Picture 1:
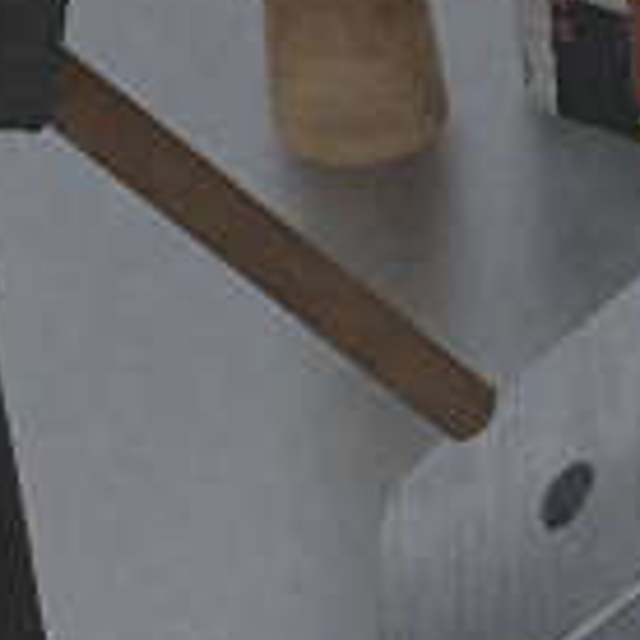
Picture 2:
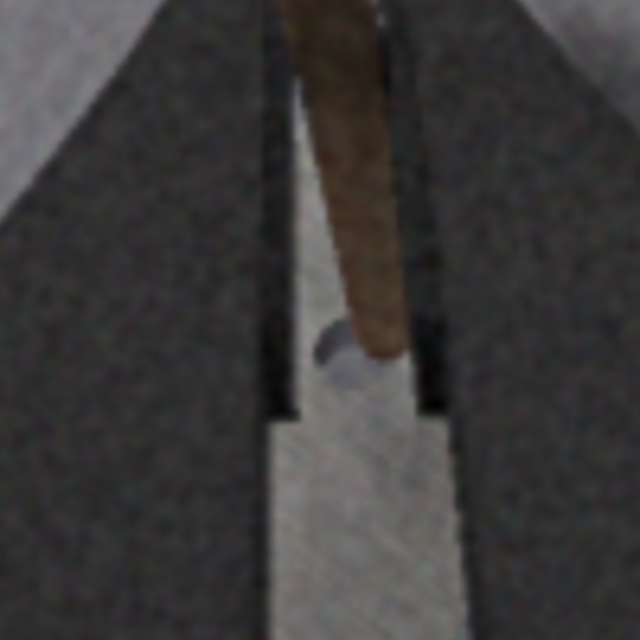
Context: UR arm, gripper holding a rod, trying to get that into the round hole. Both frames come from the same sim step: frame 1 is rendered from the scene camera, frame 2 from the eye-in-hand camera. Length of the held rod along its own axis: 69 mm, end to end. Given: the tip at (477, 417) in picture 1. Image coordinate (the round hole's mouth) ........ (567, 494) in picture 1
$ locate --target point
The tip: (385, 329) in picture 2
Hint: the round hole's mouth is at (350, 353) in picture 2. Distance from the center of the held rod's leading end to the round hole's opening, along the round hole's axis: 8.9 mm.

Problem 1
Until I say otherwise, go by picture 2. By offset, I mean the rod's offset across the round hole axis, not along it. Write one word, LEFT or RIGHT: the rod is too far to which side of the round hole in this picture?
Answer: RIGHT
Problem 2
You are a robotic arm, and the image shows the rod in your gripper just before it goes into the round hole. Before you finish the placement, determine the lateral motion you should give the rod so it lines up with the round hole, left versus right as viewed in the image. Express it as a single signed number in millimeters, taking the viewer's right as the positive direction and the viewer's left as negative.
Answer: -3 mm
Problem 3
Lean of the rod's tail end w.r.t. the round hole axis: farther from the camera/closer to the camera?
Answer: Closer
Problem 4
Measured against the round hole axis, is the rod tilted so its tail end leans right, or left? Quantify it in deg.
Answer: Left, 2 degrees
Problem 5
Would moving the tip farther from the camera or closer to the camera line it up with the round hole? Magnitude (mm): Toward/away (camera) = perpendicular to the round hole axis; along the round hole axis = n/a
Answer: Farther, 2 mm
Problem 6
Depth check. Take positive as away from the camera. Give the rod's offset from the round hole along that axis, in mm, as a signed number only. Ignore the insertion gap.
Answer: -2
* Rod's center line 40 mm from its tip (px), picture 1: (93, 115)
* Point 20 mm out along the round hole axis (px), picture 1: (373, 371)
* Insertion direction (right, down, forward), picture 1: [0.71, 0.45, 0.54]
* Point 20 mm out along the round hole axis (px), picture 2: (341, 254)
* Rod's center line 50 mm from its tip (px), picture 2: (339, 71)
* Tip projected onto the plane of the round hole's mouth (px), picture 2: (388, 370)
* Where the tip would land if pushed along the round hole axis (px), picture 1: (560, 470)
